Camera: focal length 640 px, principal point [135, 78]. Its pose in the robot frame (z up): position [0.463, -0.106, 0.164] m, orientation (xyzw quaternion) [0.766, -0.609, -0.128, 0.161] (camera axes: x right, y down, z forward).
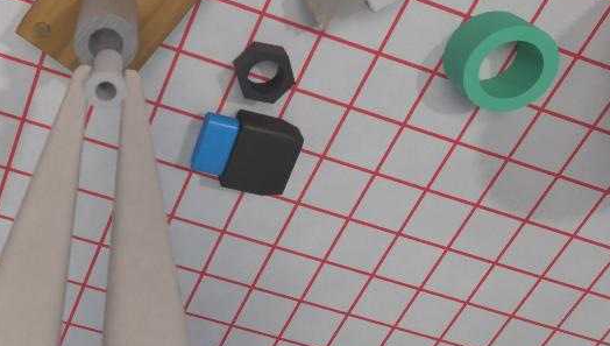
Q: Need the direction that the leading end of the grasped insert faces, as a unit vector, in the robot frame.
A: [0.00, 0.00, -1.00]

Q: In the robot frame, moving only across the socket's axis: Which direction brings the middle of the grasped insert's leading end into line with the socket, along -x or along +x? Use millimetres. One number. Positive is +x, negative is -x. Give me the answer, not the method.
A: 3.8

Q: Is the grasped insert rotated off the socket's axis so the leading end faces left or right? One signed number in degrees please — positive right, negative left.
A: 0

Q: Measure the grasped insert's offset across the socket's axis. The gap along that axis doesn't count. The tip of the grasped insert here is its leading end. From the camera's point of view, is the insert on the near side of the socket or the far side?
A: The far side.

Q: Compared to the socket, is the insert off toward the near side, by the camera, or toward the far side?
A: Toward the far side, 4.0 mm.

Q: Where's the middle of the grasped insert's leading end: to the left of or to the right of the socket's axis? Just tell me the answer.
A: right

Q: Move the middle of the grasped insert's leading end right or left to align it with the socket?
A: left

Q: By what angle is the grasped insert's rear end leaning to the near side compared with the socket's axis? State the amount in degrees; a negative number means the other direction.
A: 0

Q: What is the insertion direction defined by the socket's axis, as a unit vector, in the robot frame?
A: [0.00, 0.00, -1.00]
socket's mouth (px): [105, 44]
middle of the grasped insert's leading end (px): [108, 62]
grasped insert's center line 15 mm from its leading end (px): [106, 89]
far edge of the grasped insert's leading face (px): [107, 75]
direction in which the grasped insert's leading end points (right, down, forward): [0.00, -0.40, 0.92]
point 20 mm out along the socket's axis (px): [101, 78]
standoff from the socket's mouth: 1.2 mm
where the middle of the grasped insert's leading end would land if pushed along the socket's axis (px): [109, 60]
